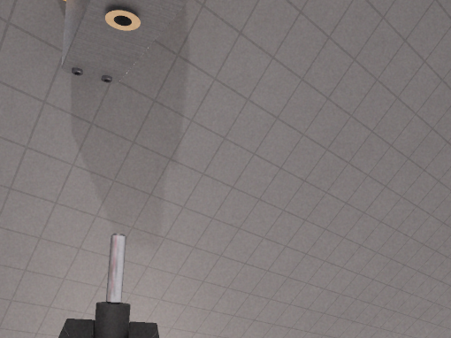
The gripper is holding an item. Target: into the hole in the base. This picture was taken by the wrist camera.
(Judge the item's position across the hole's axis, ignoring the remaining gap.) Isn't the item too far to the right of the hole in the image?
Yes
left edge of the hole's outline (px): [113, 19]

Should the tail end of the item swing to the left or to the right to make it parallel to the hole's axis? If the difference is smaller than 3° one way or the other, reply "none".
none
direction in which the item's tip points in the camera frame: [0.07, -1.00, 0.07]
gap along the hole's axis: 55.9 mm
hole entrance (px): [122, 20]
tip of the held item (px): [118, 233]
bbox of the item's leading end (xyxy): [113, 233, 124, 234]
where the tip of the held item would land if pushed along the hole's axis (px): [134, 19]

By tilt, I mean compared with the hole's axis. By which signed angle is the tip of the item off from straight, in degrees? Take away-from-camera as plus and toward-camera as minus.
+4.1°

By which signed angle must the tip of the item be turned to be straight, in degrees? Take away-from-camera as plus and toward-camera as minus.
-4.1°

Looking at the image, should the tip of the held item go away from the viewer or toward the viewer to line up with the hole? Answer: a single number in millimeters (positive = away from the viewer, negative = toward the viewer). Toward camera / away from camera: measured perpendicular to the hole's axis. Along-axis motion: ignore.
1.6
